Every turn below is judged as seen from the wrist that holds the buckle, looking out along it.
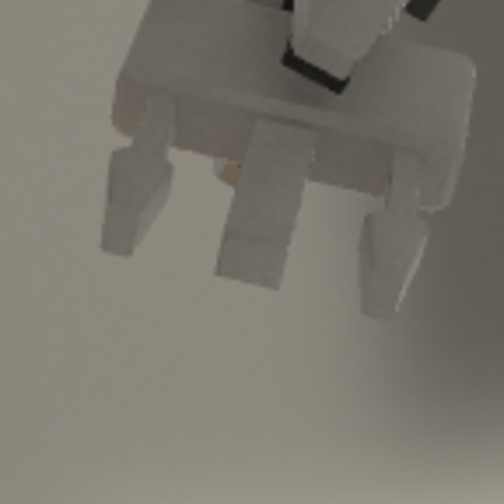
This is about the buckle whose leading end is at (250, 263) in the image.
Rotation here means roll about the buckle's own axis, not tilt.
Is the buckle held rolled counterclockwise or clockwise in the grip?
Clockwise
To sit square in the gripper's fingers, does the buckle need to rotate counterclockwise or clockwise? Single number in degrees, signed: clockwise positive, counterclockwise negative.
-15.9
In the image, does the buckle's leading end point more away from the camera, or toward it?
Toward
